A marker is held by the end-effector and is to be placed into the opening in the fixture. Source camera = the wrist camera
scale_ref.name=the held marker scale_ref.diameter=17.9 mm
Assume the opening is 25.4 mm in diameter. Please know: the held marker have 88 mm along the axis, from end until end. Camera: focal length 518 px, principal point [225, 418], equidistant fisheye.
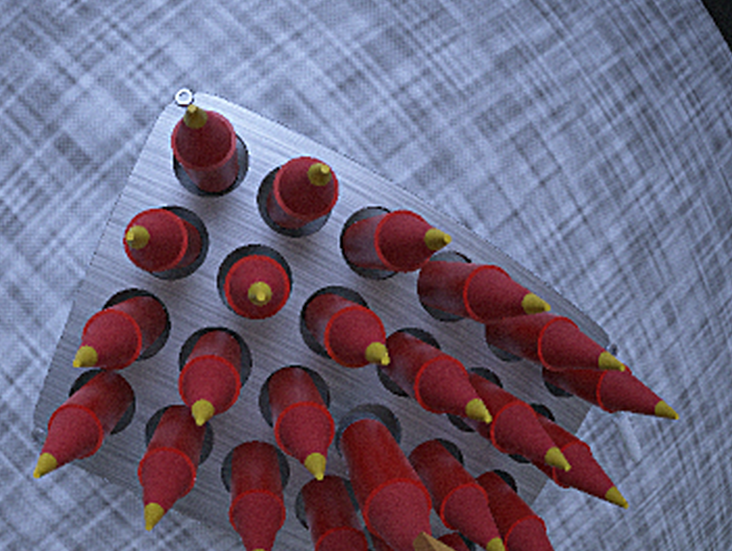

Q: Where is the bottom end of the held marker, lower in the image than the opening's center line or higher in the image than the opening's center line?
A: Higher

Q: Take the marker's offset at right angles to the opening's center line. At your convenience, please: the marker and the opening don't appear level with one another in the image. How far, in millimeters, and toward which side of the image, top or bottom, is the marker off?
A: Toward the top, 3.2 mm

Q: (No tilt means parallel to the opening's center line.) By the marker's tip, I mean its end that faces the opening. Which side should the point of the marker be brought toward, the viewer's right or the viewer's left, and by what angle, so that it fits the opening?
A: The viewer's left, 2.3°

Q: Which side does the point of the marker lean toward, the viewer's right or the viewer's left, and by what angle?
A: The viewer's right, 2.3°

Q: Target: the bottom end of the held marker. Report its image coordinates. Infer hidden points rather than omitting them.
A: [361, 435]

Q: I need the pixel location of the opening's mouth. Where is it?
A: [368, 436]

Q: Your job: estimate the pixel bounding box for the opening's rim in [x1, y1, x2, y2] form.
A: [334, 403, 401, 468]

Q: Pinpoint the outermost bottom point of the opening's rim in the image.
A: [365, 468]

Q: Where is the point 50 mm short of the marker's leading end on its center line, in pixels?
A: [393, 500]

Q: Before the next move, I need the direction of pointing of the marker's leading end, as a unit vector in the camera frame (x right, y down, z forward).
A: [0.07, -0.30, 0.95]

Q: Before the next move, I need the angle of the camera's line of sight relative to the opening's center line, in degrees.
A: 24.1°

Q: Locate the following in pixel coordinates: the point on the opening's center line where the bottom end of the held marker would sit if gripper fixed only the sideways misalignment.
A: [373, 444]
